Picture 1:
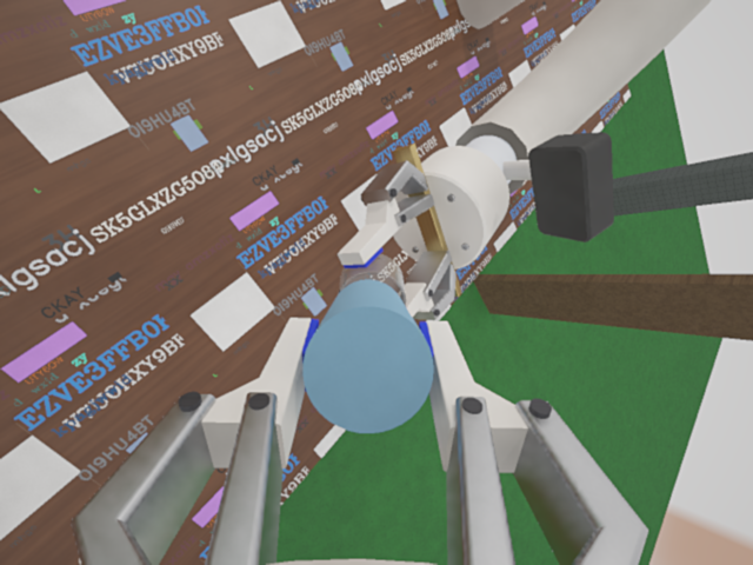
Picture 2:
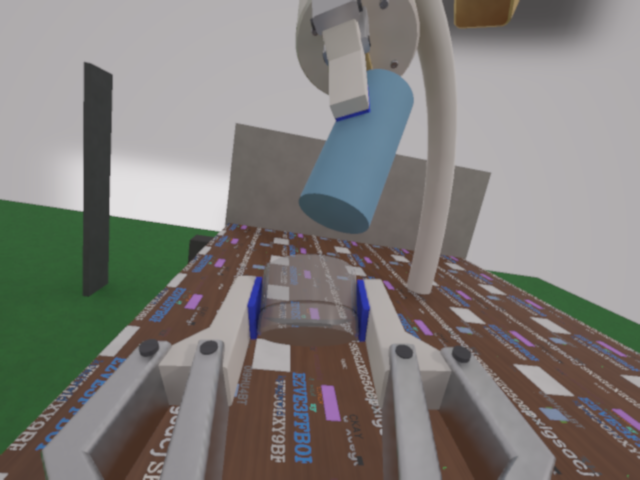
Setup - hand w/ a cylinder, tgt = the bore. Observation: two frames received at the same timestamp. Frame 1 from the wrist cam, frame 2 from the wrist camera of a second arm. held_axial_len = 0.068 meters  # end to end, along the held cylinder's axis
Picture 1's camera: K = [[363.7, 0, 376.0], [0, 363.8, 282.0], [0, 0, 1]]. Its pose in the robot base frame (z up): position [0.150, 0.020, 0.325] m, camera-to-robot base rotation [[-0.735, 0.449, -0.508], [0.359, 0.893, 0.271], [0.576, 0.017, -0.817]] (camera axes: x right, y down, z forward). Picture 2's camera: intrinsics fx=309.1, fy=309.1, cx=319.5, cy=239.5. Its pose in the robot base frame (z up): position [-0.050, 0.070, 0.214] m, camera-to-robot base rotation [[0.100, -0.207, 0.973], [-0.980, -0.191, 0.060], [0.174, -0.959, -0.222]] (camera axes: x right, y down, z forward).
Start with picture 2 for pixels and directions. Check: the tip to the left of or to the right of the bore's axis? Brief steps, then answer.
Tip at (333, 215), bore at (310, 273)
Gap along the axis ≈ 26.1 mm
Pushed straight in, it lands at (333, 272)
Its miss has a component of 23.4 px to the right
Scale that way ≈ 2.61 px/mm
Offset = 23.4 / 2.61 = 9.0 mm
Final answer: Right
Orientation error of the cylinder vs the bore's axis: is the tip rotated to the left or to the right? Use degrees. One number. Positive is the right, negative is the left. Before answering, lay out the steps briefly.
Tip at (333, 215)
50 mm back along its center line: (370, 125)
If it were straight, that would be at (332, 131)
The difference has a component of 36.2 px to the right
At about 2.06 px/mm, that's 36.2 / 2.06 = 17.6 mm
Its back end leans asin(17.6 / 50) = 21° that way, so its tip points to the left
Final answer: -21
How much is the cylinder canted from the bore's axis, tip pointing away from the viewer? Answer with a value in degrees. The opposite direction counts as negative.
8
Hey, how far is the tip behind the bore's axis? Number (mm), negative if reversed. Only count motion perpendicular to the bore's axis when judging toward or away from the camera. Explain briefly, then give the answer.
Picture 2: tip at (333, 215), bore at (310, 273)
Picture 1: tip at (368, 316), bore at (371, 302)
Let g be the gap along the axis, d the offset away from picture 2's camera, and s the offset to the right in picture 2
s ≈ 9.0 mm
In picture 2 it looks 24.8 mm out along the axis: 0.92 g - 0.38 d + 0.02 s = 24.8
In picture 1 it looks -1.5 mm across the axis (right is positive): -0.94 d - 0.33 s = -1.5
Solving: g = 26.1 mm, d = -1.6 mm
Final answer: -1.6
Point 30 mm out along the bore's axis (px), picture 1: (371, 338)
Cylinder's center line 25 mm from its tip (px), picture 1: (368, 329)
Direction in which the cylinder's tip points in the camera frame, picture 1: [-0.02, -0.10, 0.99]
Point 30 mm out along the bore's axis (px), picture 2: (312, 209)
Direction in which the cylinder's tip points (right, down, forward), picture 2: [-0.36, 0.87, -0.33]
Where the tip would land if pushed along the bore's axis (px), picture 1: (368, 287)
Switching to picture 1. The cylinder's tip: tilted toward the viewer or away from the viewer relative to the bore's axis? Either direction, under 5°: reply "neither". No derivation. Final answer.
Away
